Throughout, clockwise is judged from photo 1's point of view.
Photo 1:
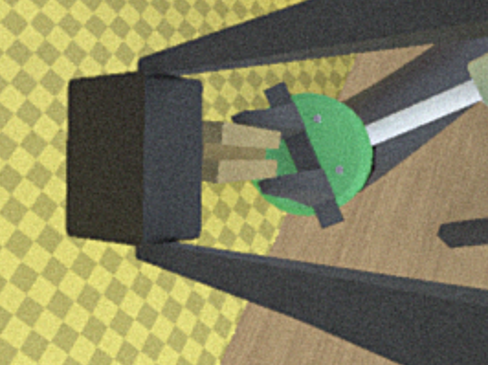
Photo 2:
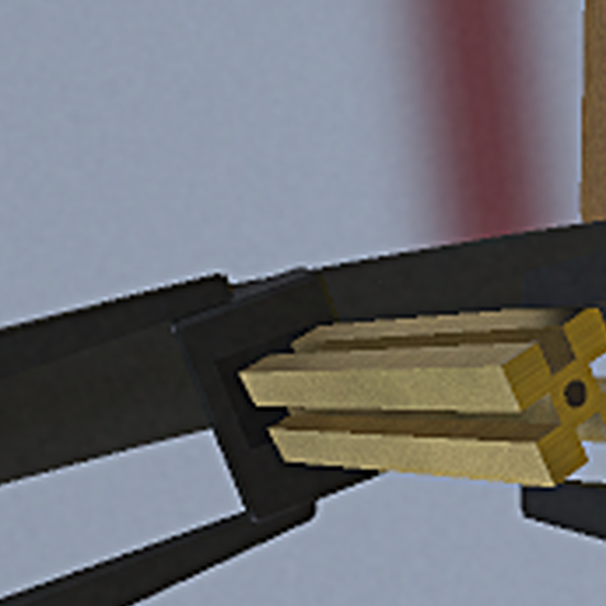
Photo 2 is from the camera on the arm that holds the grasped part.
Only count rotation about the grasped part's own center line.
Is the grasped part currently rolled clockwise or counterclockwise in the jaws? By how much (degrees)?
Clockwise, 29°
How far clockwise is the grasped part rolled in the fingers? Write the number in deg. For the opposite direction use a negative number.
29
